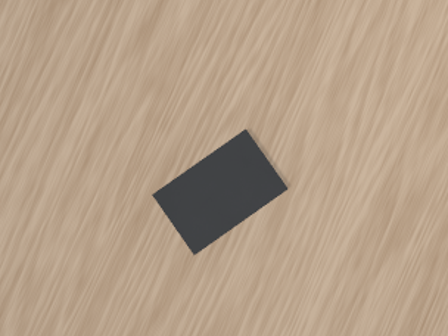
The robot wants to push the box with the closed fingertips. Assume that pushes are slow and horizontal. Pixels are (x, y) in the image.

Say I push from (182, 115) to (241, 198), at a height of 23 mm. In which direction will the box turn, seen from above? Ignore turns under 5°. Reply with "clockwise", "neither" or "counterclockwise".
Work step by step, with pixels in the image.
In the image, it goes mostly down.
The center of mass is at (220, 191).
The push's line passes right of the center of mass.
Pushing down, right of the center of mass, turns it clockwise.
Answer: clockwise
